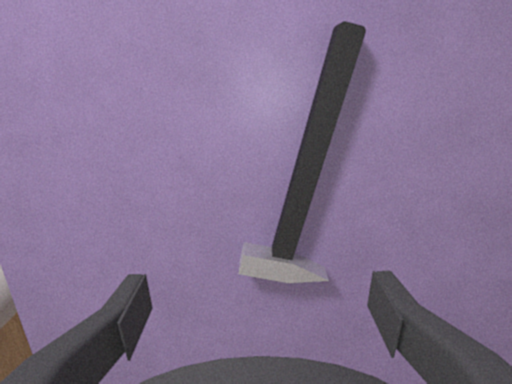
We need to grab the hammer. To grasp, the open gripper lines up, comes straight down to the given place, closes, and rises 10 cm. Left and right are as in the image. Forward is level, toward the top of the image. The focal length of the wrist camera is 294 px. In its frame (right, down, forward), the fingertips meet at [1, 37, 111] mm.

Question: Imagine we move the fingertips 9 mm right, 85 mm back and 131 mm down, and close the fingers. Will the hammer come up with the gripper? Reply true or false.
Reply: false
